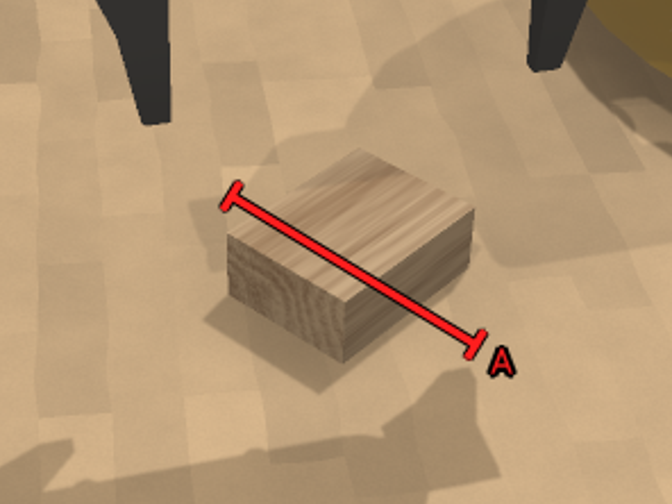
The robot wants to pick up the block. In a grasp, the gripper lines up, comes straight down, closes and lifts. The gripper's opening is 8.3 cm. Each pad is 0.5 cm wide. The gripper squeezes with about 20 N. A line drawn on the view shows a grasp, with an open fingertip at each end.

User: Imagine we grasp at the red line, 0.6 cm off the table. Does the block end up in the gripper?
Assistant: Yes
